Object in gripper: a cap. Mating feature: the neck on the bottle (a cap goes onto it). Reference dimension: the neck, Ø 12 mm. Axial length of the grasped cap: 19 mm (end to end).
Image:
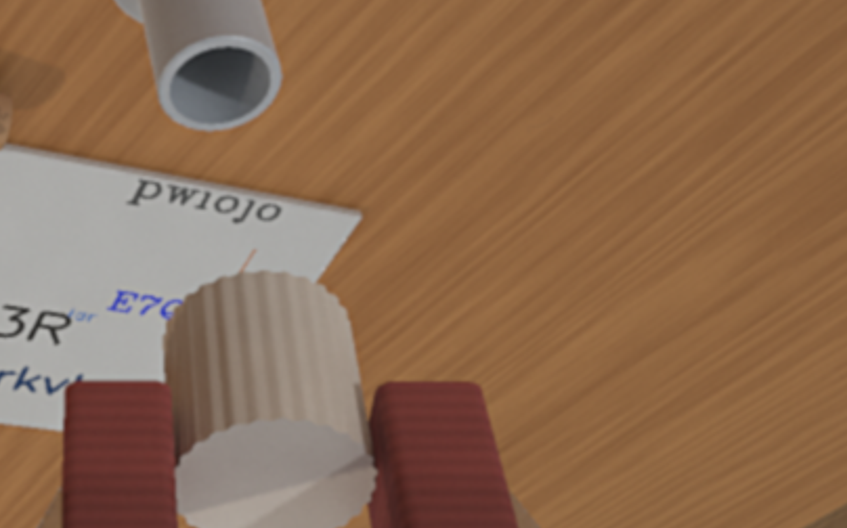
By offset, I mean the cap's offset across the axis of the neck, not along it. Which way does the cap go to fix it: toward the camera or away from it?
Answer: Toward the camera, 21.1 mm.
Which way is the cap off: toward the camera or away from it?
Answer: Away from the camera, 21.1 mm.
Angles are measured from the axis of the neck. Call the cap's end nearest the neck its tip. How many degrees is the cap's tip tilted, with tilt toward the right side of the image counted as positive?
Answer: 5°
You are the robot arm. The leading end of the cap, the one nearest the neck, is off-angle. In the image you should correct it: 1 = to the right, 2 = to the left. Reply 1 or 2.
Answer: 2
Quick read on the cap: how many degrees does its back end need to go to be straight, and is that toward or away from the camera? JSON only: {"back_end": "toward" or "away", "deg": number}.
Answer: {"back_end": "away", "deg": 7}
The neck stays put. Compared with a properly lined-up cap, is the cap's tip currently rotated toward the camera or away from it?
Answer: The tip is rotated 7° away from the camera.
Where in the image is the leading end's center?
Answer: (256, 337)
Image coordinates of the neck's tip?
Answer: (220, 86)
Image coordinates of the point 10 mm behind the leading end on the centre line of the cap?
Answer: (264, 413)
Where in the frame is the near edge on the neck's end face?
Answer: (209, 40)
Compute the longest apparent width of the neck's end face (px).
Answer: 126
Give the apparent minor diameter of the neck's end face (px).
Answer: 92
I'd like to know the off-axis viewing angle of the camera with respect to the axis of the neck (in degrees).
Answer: 43
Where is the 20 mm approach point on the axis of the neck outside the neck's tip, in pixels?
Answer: (258, 240)
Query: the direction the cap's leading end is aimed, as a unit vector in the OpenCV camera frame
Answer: [0.00, -0.68, 0.73]
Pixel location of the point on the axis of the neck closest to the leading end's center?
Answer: (246, 193)
